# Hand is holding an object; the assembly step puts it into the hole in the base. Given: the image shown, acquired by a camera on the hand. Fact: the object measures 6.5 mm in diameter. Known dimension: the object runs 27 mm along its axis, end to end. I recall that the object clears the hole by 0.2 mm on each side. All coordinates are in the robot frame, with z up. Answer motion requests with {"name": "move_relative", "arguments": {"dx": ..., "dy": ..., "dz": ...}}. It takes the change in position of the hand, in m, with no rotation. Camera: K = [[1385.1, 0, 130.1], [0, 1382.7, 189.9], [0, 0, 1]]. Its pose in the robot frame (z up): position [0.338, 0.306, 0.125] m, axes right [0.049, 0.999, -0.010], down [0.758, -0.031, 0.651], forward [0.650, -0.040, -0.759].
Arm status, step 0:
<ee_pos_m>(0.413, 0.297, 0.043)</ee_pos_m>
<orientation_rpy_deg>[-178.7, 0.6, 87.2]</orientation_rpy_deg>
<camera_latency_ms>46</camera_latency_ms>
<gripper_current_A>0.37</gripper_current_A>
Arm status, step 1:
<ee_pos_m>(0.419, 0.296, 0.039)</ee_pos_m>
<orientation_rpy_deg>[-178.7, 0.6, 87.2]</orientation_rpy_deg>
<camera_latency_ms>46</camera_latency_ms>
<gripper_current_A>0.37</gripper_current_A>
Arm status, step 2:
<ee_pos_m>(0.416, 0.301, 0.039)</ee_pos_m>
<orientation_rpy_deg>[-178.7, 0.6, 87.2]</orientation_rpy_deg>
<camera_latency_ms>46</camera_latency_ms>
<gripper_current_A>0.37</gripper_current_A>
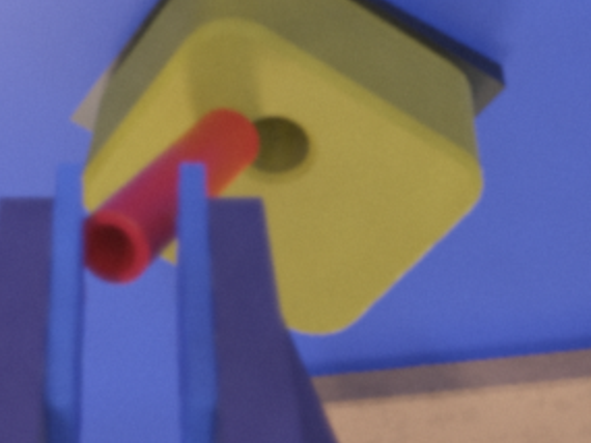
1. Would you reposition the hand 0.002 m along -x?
{"name": "move_relative", "arguments": {"dx": -0.002, "dy": 0.000, "dz": 0.000}}

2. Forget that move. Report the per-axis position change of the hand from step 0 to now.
(0.003, 0.004, -0.004)

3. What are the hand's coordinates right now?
(0.416, 0.301, 0.039)

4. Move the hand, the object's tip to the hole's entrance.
{"name": "move_relative", "arguments": {"dx": 0.002, "dy": 0.005, "dz": -0.001}}

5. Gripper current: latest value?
0.37 A
